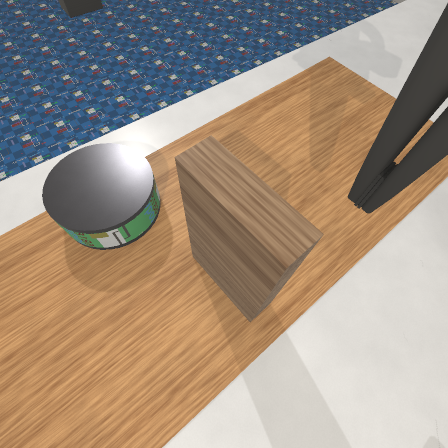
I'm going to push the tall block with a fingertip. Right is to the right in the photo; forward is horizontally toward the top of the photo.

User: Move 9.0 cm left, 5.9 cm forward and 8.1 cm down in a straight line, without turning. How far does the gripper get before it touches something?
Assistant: All the way
